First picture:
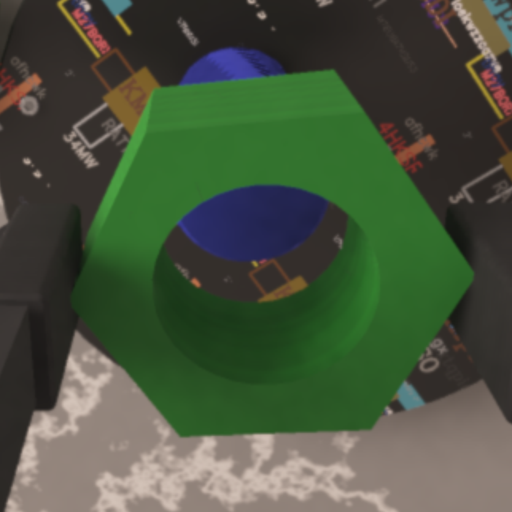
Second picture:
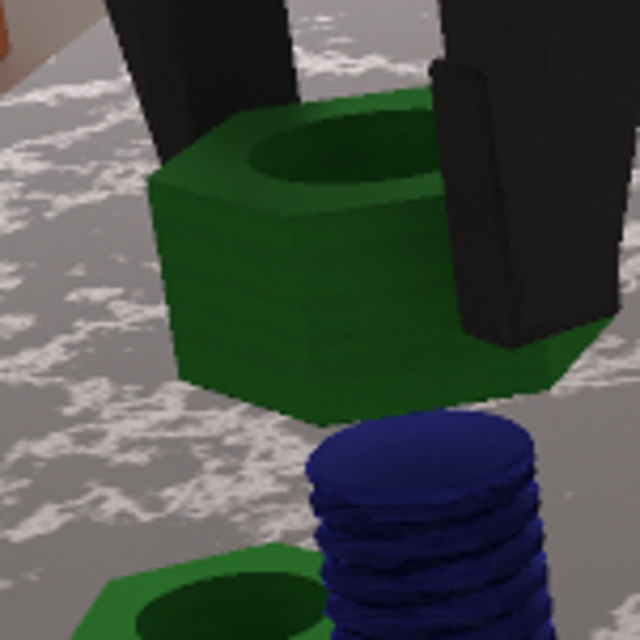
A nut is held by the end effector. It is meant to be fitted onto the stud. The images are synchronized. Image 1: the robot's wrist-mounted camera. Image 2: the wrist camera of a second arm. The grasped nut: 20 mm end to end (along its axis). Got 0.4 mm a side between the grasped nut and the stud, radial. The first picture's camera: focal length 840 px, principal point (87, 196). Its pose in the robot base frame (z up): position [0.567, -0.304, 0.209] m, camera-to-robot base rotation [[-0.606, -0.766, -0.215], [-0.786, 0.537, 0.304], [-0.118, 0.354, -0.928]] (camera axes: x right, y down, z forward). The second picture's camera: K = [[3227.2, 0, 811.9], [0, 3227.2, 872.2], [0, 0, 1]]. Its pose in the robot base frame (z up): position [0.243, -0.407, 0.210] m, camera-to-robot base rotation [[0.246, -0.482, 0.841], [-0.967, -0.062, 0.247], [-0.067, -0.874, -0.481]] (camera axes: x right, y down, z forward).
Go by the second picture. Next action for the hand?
It's lined up and straight, so slide it straight on.

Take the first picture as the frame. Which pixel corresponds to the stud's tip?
(249, 191)

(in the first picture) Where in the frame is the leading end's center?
(252, 219)

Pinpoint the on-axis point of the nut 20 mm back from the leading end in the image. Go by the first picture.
(263, 287)

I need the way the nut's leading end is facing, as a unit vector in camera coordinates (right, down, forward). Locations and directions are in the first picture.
[0.12, -0.35, 0.93]

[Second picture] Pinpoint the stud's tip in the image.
(418, 448)

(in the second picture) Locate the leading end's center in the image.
(403, 347)

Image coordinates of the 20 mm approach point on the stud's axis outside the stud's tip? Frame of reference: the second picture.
(392, 256)

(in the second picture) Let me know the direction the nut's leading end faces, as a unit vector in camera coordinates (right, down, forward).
[0.07, 0.87, 0.48]

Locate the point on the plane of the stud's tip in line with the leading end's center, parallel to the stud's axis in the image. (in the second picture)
(416, 447)

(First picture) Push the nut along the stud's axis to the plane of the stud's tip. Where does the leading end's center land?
(247, 192)
